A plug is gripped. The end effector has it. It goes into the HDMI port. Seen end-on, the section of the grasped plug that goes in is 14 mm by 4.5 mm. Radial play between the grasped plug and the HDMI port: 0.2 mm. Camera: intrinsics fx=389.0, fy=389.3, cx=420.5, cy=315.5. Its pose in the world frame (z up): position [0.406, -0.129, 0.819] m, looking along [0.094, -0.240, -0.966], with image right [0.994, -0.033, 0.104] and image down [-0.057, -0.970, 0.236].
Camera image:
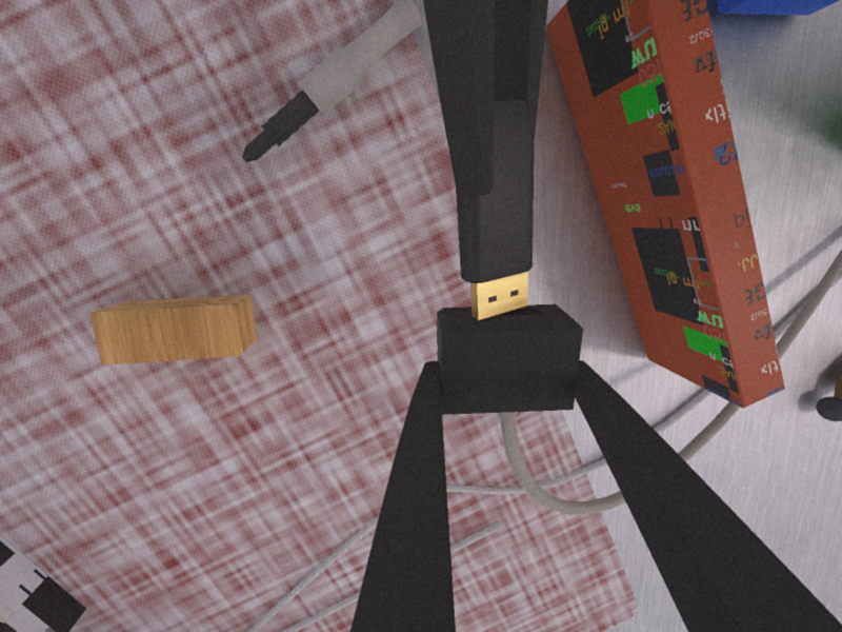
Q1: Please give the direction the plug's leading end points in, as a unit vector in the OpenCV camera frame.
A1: [0.09, 0.92, 0.37]

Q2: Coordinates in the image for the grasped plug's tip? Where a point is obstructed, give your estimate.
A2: [497, 310]

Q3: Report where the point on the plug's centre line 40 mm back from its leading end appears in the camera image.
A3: [493, 123]

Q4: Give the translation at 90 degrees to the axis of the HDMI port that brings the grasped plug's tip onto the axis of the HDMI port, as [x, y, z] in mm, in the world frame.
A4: [3.8, 0.1, -0.6]

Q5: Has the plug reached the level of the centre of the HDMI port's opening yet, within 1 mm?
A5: yes

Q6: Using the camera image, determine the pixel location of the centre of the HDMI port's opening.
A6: [512, 312]

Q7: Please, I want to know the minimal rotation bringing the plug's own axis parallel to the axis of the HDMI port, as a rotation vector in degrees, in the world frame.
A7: [-2, 0, -4]

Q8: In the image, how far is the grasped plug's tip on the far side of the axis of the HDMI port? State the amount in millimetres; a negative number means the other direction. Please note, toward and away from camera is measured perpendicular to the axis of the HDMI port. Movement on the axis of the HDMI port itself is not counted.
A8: -2

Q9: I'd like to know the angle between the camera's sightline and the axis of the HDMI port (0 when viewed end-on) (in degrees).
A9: 72°

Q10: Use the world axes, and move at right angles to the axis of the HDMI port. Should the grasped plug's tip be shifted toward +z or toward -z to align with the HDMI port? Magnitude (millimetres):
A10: -z, 1 mm

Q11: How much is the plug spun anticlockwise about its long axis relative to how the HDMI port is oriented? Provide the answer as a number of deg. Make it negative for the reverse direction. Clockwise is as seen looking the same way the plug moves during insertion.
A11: 24

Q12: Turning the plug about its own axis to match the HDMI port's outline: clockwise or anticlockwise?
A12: clockwise

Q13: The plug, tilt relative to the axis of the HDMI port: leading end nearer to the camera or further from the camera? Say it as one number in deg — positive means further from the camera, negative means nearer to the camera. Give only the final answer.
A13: 4

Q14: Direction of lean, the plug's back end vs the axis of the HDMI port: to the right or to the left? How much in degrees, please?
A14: left, 3°

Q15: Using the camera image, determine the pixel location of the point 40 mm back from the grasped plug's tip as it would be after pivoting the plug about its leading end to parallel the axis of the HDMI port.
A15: [506, 123]

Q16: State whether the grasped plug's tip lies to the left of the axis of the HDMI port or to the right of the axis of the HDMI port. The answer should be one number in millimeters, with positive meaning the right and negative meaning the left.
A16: -3

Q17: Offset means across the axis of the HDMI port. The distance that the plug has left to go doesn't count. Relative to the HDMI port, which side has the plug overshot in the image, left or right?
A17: Left

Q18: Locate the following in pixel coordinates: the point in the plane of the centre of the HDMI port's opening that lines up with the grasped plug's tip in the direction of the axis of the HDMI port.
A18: [497, 313]

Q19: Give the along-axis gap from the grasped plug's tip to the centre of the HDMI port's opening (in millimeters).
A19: 1 mm
